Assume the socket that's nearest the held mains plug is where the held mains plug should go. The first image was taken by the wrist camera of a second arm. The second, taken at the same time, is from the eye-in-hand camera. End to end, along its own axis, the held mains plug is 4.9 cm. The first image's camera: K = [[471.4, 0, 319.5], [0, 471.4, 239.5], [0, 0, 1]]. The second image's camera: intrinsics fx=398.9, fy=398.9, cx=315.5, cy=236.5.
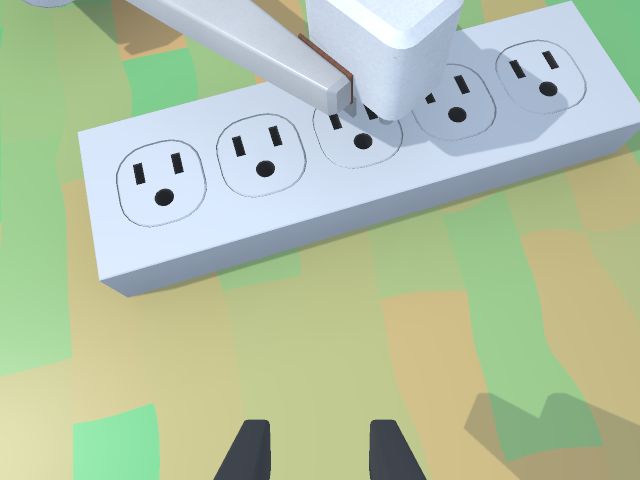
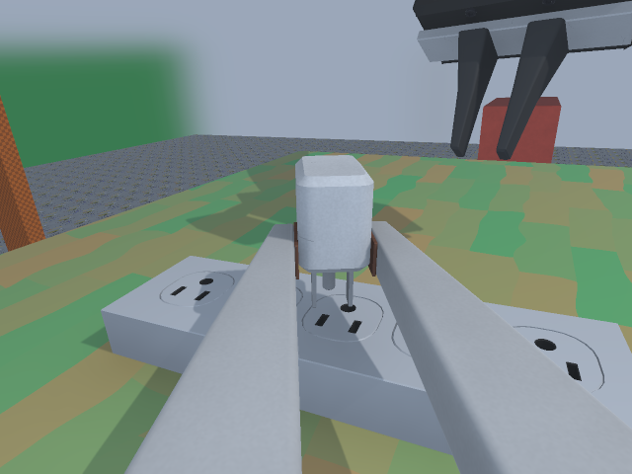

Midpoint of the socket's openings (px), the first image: (357, 126)
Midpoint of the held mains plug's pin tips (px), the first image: (372, 108)
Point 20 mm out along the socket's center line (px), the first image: (360, 88)
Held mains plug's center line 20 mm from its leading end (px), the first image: (375, 65)
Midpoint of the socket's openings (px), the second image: (343, 315)
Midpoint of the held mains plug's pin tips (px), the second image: (330, 295)
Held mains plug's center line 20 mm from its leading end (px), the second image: (330, 246)
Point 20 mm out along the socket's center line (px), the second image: (342, 267)
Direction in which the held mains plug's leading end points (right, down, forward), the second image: [0.01, 0.92, 0.39]
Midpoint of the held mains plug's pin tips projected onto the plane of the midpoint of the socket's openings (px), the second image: (330, 313)
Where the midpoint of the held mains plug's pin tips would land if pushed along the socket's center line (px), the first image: (371, 122)
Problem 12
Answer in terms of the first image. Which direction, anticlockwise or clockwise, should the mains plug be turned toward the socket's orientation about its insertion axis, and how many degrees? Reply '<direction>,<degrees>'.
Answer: clockwise,27
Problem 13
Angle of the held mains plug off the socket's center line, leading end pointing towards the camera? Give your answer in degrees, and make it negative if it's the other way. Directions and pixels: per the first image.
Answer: -1
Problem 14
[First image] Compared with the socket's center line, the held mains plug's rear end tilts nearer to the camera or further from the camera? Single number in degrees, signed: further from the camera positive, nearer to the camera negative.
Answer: -1
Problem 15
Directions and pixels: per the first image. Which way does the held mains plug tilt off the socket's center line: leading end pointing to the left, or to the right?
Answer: Right
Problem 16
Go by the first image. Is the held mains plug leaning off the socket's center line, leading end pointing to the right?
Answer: Yes
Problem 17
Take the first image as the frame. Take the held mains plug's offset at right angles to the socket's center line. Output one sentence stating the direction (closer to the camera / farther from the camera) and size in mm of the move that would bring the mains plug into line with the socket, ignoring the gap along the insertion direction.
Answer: Move it 2.1 mm closer to the camera.
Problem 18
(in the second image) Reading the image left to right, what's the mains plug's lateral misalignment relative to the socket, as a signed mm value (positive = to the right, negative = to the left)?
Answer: -4.6 mm
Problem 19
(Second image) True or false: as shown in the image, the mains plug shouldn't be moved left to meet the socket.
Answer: True
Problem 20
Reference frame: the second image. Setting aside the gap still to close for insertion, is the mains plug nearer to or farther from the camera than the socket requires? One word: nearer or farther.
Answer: farther
